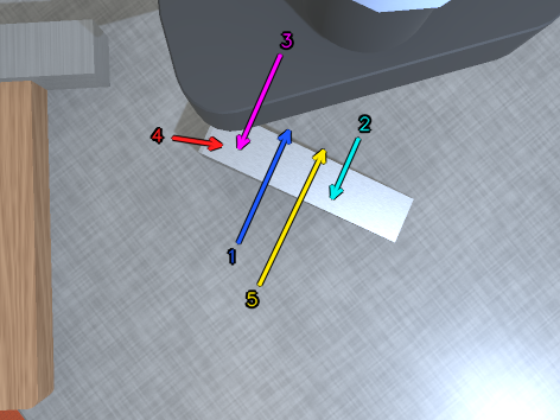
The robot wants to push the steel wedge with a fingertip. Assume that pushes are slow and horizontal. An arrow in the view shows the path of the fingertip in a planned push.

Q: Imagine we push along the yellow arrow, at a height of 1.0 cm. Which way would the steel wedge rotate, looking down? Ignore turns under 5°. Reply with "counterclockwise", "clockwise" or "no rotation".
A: counterclockwise

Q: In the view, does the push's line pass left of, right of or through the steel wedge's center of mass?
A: Right of it

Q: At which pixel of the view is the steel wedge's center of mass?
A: [283, 166]
